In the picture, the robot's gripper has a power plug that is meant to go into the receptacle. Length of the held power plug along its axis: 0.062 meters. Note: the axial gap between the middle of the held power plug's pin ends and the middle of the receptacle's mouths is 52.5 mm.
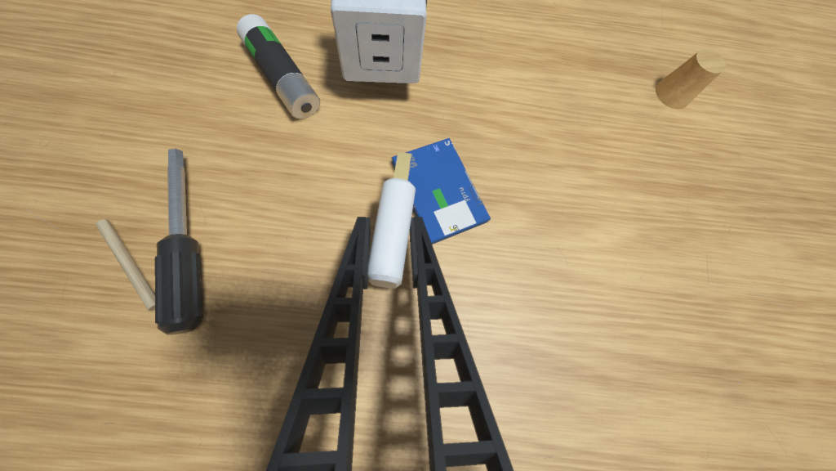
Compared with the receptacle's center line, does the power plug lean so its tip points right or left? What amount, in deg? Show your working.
Tip at (404, 159)
50 mm back along its center line: (387, 257)
If it were straight, that would be at (406, 258)
The difference has a component of 18.1 px left
At about 2.24 px/mm, that's 18.1 / 2.24 = 8.1 mm
Its tail end leans asin(8.1 / 50) = 9° that way, so its tip points right
So: Right, 9°
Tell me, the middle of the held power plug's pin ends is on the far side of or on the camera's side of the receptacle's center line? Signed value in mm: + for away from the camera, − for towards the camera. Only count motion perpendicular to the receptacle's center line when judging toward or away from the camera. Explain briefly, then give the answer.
Tip at (404, 159), receptacle at (380, 49)
Gap along the axis ≈ 52.5 mm
Pushed straight in, it lands at (402, 73)
Its miss has a component of 23.9 px away from the camera
Scale that way ≈ 1.54 px/mm
Offset = 23.9 / 1.54 = 15.5 mm
So: 15.5
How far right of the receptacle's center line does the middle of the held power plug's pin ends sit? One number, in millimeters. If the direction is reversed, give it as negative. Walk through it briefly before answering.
Tip at (404, 159), receptacle at (380, 49)
Gap along the axis ≈ 52.5 mm
Pushed straight in, it lands at (402, 73)
Its miss has a component of 21.5 px right
Scale that way ≈ 1.94 px/mm
Offset = 21.5 / 1.94 = 11.1 mm
So: 11.1
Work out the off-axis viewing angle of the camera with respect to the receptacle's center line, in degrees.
43°
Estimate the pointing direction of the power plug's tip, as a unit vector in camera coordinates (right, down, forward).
[0.13, -0.94, 0.30]
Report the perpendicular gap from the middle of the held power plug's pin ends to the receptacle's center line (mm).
19.0 mm
